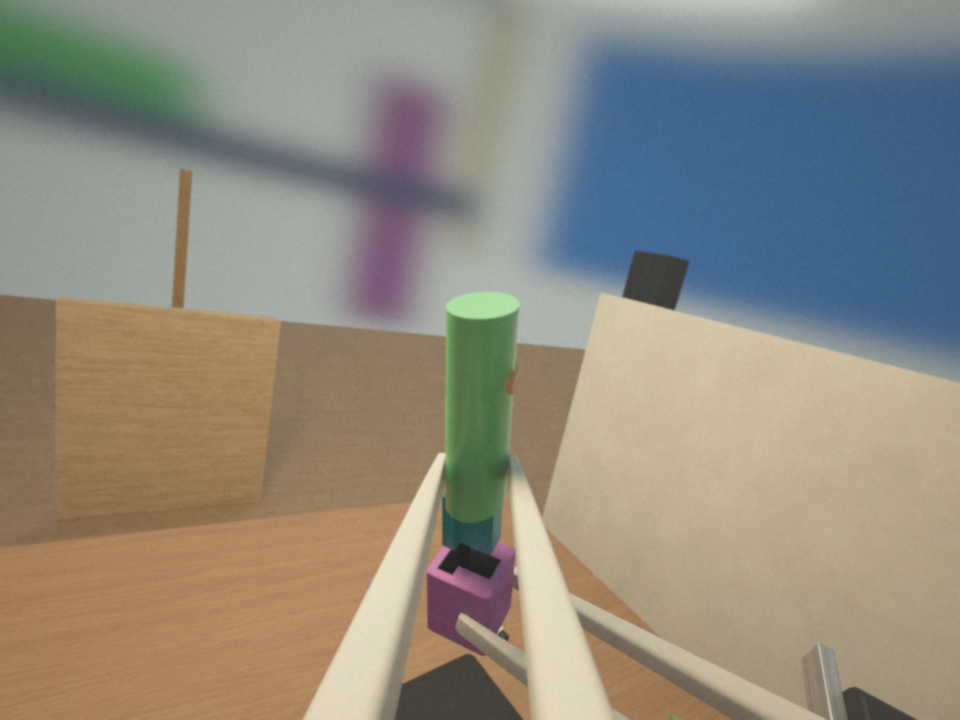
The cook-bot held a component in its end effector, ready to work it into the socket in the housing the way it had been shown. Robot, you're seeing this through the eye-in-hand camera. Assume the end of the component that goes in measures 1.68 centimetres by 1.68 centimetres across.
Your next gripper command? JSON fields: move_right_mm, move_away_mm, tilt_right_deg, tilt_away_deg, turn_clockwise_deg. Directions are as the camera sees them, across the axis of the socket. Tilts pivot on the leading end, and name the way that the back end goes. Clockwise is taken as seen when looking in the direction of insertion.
{"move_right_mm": -0.4, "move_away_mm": -0.3, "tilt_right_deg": 0, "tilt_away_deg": 0, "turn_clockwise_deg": 0}
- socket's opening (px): (472, 559)
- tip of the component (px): (474, 539)
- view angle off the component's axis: 45 degrees
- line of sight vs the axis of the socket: 43 degrees
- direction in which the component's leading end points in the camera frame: [-0.03, 0.91, 0.42]
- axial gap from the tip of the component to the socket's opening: 9 mm
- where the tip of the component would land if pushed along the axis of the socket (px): (473, 559)
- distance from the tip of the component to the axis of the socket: 1 mm
